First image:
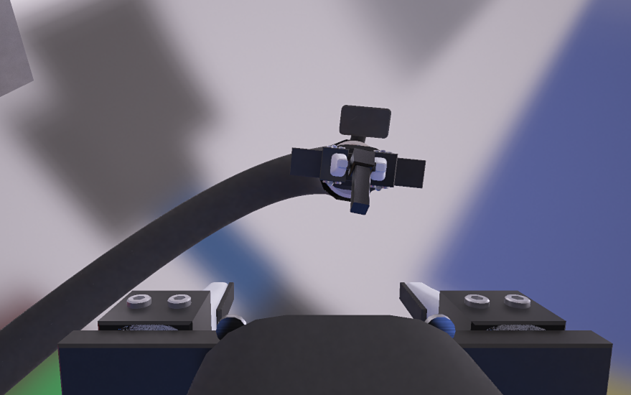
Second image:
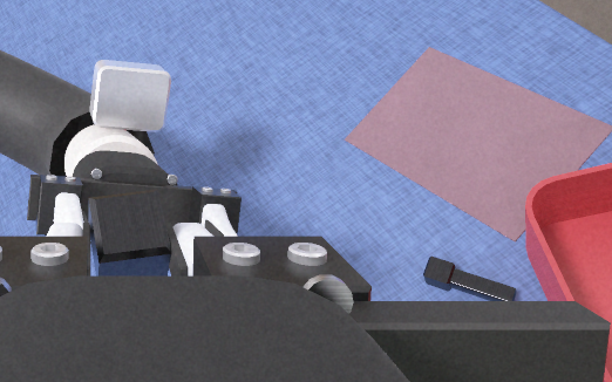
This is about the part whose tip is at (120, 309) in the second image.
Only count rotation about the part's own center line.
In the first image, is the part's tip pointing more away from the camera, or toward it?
toward
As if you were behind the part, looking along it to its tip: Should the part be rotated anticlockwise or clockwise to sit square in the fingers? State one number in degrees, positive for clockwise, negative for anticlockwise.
8
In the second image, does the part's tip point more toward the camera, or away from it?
away
